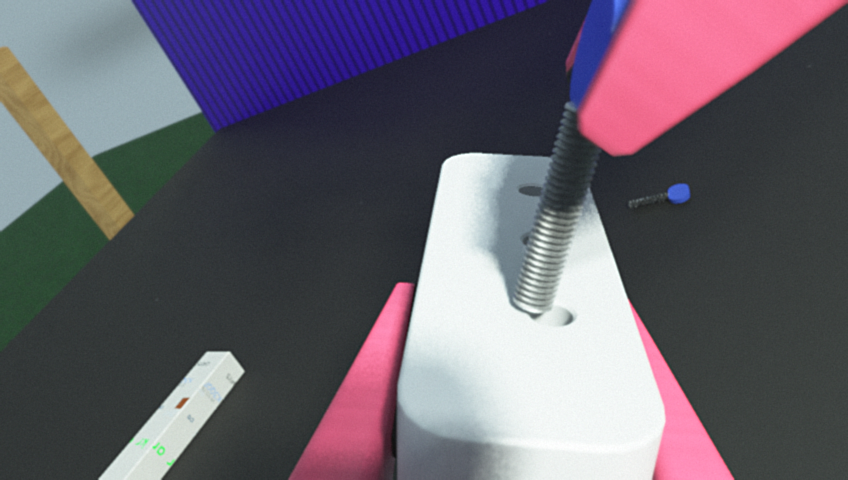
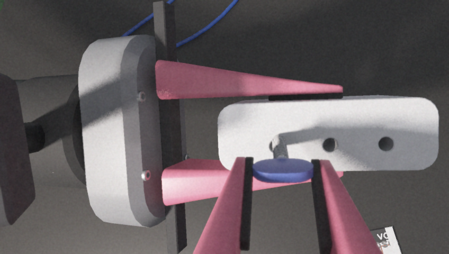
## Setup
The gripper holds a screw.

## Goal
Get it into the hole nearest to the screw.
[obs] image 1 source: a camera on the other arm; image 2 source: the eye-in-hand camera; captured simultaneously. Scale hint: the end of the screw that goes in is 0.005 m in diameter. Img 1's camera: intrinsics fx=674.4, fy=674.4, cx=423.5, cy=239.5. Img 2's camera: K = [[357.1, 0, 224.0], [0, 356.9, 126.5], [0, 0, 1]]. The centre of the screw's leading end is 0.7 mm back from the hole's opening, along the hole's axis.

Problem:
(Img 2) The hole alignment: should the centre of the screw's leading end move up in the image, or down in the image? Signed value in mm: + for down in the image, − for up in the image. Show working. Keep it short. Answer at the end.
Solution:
Tip at (278, 140), hole at (276, 146)
Gap along the axis ≈ 0.7 mm
Pushed straight in, it lands at (278, 140)
Its miss has a component of 6.0 px up in the image
Scale that way ≈ 2.67 px/mm
Offset = 6.0 / 2.67 = 2.2 mm
So: 2.2
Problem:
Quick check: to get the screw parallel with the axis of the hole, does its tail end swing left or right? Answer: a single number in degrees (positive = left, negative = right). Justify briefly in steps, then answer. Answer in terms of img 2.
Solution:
Tip at (278, 140)
30 mm back along its center line: (282, 171)
If it were straight, that would be at (279, 155)
The difference has a component of 3.4 px right
At about 3.53 px/mm, that's 3.4 / 3.53 = 1.0 mm
Its tail end leans asin(1.0 / 30) = 2° that way, so its tip points left
So: 2
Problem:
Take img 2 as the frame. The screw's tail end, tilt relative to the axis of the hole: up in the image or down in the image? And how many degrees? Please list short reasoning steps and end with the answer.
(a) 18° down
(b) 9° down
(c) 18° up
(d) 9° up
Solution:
Tip at (278, 140)
30 mm back along its center line: (282, 171)
If it were straight, that would be at (279, 155)
The difference has a component of 15.9 px down in the image
At about 3.43 px/mm, that's 15.9 / 3.43 = 4.6 mm
Its tail end leans asin(4.6 / 30) = 9° that way, so its tip points up in the image
So: b
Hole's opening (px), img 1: (551, 312)
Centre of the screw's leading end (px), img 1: (532, 302)
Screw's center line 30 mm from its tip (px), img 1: (606, 47)
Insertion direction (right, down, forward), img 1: [-0.02, 0.89, 0.45]
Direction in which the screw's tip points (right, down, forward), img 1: [-0.18, 0.89, 0.43]
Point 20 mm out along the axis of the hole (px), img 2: (276, 156)
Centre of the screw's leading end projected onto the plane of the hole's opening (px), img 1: (531, 307)
